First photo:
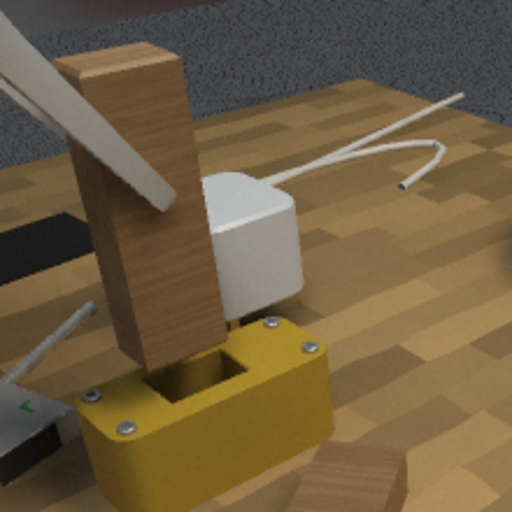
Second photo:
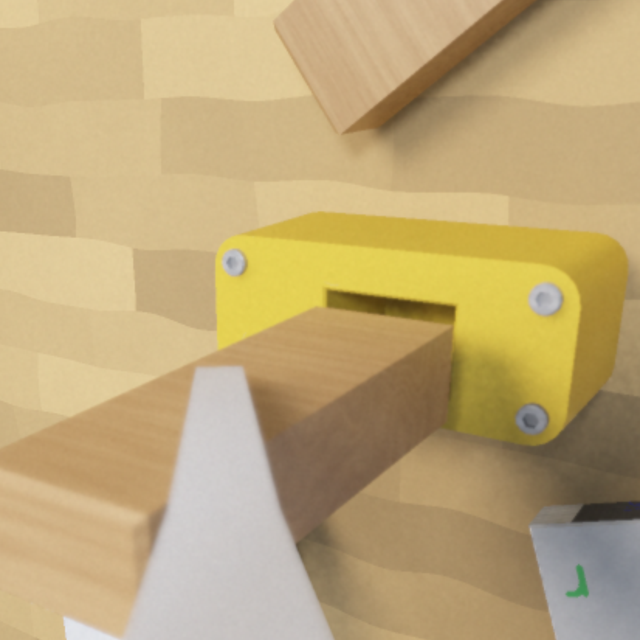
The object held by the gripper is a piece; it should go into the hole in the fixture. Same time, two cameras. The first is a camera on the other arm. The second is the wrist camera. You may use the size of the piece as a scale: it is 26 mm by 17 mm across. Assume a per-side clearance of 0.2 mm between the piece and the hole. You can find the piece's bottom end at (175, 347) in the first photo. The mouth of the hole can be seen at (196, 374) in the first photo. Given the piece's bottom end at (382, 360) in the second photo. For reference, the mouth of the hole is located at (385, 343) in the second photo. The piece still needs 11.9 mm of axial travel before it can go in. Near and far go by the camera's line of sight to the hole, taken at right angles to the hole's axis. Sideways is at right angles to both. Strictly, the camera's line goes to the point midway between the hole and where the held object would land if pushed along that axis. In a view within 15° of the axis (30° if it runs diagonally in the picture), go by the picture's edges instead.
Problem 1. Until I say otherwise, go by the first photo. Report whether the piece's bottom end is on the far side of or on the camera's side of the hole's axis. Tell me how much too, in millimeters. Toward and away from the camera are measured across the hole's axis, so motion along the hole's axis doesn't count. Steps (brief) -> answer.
The first photo: tip at (175, 347), hole at (196, 374)
The second photo: tip at (382, 360), hole at (385, 343)
Let g be the gap along the axis, d the offset away from the first photo's camera, and s the offset to the right in the first photo
s ≈ -4.5 mm
In the first photo it looks 8.7 mm out along the axis: 0.85 g + 0.52 d = 8.7
In the second photo it looks 2.5 mm across the axis (down is positive): 0.5 d - 0.86 s = 2.5
Solving: g = 11.9 mm, d = -2.7 mm
So: camera's side, 2.7 mm

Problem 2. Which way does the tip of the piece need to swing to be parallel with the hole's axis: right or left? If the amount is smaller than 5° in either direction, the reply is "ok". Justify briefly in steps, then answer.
Tip at (175, 347)
50 mm back along its center line: (140, 184)
If it were straight, that would be at (140, 184)
The difference has a component of 0.0 px left
At about 3.99 px/mm, that's 0.0 / 3.99 = 0.0 mm
Its tail end leans asin(0.0 / 50) = 0° that way
So: ok

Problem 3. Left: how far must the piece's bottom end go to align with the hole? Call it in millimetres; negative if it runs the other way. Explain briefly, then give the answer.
Tip at (175, 347), hole at (196, 374)
Gap along the axis ≈ 11.9 mm
Pushed straight in, it lands at (182, 381)
Its miss has a component of 15.4 px left
Scale that way ≈ 3.44 px/mm
Offset = 15.4 / 3.44 = 4.5 mm
So: -4.5
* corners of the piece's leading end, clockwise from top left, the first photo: (126, 352), (197, 324), (223, 342), (150, 372)
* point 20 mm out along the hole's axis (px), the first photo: (185, 316)
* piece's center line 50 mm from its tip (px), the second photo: (221, 458)
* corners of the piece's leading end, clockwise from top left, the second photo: (324, 312), (449, 329), (443, 411), (323, 388)
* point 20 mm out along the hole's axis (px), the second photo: (334, 372)
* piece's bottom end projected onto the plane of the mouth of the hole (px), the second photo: (411, 343)

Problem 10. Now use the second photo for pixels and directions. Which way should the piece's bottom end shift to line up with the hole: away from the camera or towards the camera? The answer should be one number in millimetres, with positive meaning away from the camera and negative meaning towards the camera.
4.6

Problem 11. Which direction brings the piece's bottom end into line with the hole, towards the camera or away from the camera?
away
